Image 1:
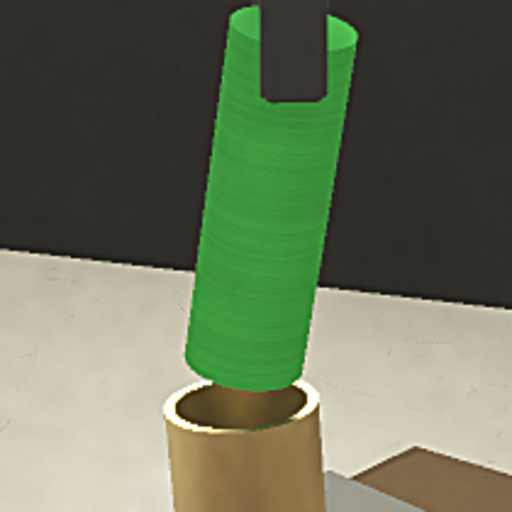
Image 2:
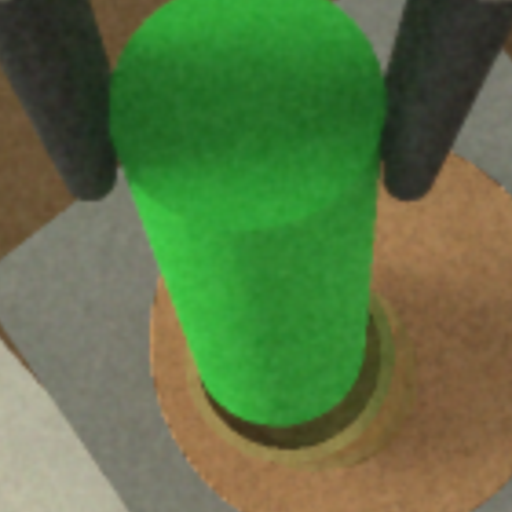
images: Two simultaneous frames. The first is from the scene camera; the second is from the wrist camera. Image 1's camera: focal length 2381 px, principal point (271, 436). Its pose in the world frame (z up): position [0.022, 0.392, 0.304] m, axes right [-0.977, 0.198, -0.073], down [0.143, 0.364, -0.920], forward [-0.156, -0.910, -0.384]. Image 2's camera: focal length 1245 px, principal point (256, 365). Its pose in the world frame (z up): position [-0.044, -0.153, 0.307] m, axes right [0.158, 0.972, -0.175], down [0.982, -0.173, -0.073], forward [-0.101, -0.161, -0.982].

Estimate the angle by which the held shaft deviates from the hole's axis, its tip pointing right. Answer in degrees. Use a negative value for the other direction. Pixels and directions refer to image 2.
-7
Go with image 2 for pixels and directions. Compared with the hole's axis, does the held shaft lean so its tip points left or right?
Left
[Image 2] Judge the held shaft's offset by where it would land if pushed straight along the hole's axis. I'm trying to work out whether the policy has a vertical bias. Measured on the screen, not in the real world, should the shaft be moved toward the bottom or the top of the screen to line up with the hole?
Bottom
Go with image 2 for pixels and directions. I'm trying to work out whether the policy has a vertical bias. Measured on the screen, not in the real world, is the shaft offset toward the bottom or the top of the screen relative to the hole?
Top
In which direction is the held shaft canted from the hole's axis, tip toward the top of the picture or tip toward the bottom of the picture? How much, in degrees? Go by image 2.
Down, 12 deg
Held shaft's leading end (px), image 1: (243, 362)
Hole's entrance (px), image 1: (241, 402)
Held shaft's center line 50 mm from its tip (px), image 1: (270, 187)
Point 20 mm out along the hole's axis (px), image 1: (235, 332)
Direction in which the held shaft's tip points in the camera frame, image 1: [-0.14, 0.87, 0.48]
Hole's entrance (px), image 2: (288, 356)
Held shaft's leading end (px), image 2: (279, 342)
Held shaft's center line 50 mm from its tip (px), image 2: (265, 241)
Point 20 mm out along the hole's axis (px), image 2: (271, 347)
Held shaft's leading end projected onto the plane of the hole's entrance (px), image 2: (288, 348)
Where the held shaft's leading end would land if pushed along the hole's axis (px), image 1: (247, 402)
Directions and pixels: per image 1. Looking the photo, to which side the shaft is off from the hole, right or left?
Right
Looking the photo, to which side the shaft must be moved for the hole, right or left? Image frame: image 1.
Left
